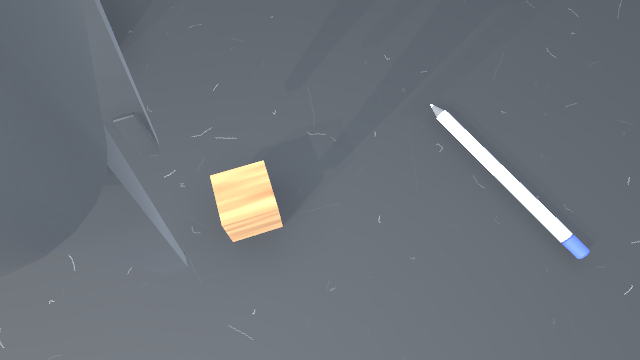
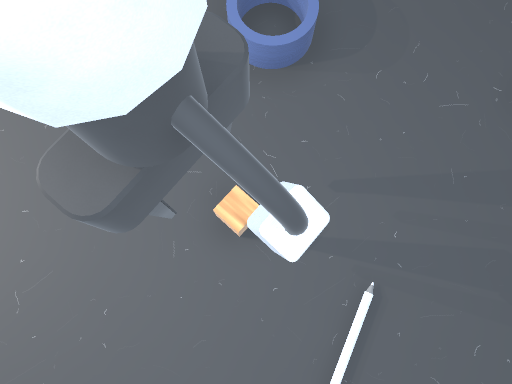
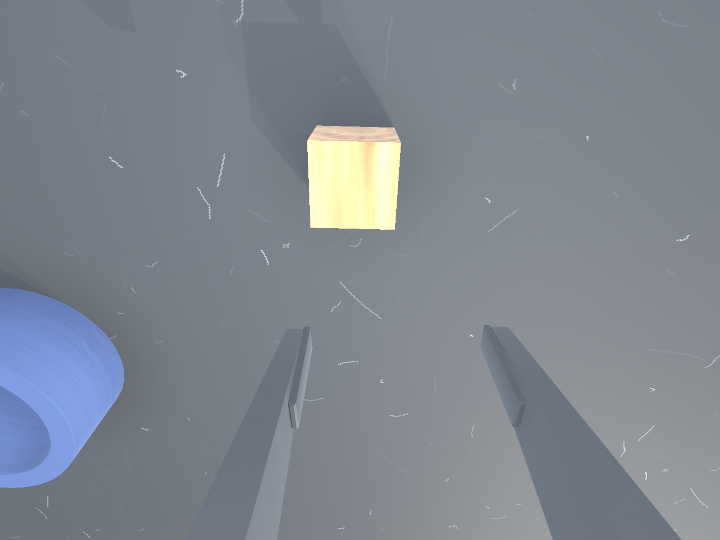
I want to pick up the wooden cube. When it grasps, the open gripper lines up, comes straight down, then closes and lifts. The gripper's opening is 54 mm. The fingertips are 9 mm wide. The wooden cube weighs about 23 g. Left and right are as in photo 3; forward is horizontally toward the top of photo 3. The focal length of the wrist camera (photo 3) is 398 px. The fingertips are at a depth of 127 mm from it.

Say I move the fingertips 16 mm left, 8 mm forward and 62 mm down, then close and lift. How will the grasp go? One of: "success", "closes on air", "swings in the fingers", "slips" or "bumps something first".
closes on air
